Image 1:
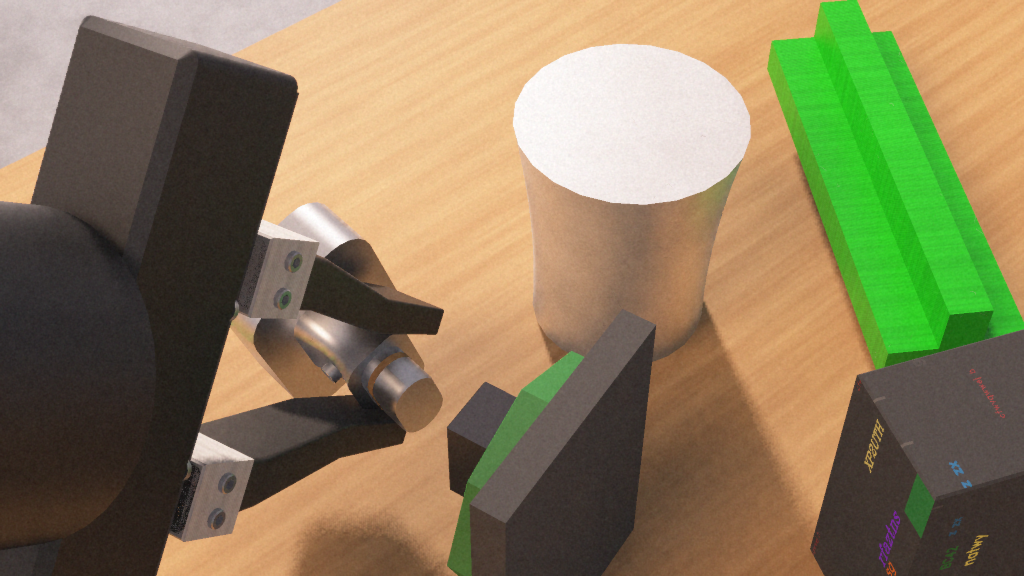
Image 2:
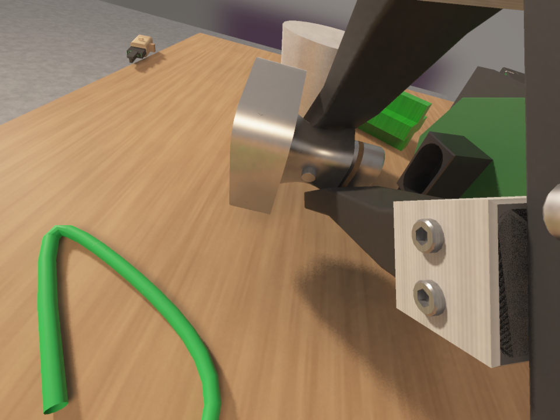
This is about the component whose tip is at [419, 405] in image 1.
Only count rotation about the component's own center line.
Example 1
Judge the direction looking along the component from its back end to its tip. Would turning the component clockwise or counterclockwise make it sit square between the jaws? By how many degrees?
31° clockwise

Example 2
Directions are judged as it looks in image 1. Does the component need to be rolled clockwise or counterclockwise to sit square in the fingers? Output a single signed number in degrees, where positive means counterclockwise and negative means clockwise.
31
